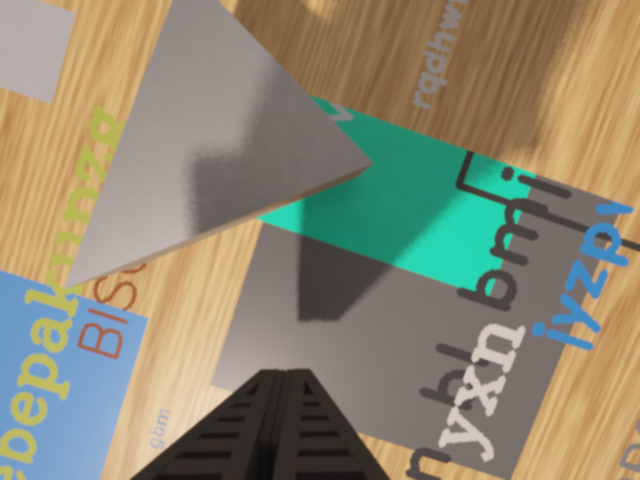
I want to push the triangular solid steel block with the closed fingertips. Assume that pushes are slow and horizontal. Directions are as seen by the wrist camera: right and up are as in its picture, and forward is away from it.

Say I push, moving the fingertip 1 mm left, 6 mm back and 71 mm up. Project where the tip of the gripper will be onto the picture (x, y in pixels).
[279, 132]

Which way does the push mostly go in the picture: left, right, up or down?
up

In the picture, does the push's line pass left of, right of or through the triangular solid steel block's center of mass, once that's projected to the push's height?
Right of it

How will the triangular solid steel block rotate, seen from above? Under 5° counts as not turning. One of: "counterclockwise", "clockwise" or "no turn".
counterclockwise

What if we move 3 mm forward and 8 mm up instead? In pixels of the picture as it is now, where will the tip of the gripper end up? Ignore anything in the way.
[286, 360]
